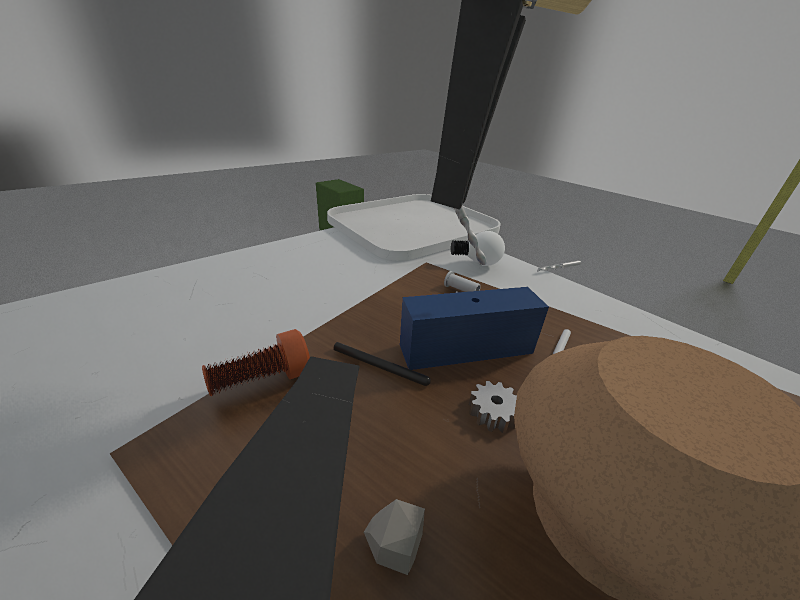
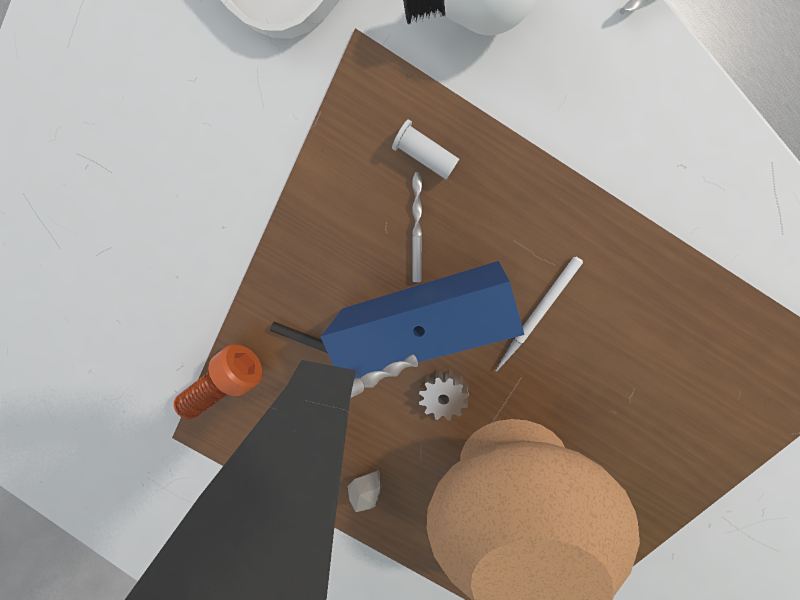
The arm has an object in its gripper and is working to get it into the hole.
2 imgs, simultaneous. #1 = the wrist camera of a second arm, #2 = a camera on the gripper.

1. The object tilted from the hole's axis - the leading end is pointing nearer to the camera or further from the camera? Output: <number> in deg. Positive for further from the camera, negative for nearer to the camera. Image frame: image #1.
-1.4
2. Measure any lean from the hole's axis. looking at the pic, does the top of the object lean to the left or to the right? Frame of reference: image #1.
left
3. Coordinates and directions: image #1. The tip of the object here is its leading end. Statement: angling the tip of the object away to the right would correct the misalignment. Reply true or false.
false
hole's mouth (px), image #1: [475, 300]
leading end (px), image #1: [483, 263]
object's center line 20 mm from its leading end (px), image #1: [471, 237]
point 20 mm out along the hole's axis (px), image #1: [480, 275]
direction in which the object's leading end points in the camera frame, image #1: [0.47, 0.82, 0.32]
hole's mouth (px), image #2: [418, 331]
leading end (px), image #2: [414, 360]
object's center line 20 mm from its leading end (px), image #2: [384, 374]
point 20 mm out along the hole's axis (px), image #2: [415, 349]
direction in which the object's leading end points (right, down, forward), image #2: [0.62, -0.14, 0.77]
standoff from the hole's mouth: 29 mm
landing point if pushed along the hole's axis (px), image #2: [420, 333]
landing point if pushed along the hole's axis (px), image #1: [476, 300]
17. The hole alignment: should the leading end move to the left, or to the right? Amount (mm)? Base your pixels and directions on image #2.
left, 1 mm
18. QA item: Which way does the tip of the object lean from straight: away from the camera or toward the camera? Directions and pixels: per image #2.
The tip leans 2.1° away from the camera.
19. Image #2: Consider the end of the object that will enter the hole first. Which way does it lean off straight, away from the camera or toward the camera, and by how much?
Away from the camera, 2.1°
